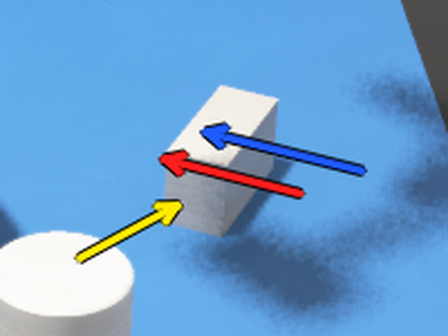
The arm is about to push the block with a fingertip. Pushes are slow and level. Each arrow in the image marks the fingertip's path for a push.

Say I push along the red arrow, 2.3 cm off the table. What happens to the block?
It slides, and turns clockwise by about 60° (seen from above).

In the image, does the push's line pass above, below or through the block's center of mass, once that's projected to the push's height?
Below it

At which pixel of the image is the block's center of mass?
(221, 159)
